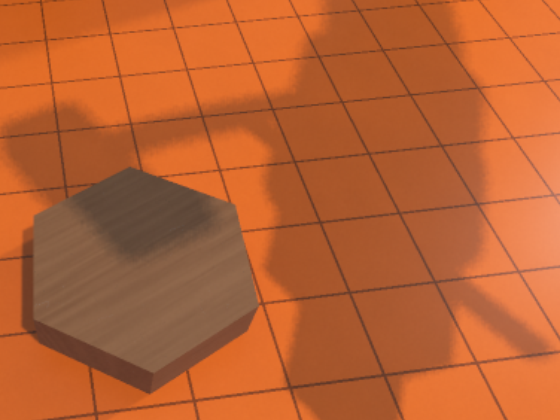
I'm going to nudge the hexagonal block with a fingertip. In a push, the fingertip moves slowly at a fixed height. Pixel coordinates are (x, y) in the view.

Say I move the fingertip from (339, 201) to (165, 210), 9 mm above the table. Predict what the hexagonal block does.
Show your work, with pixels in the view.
In the view, it goes mostly left.
The center of mass is at (139, 272).
The push's line passes above the center of mass.
Pushing left, above the center of mass, turns it counterclockwise.
Answer: It slides, and turns counterclockwise by about 20° (seen from above).
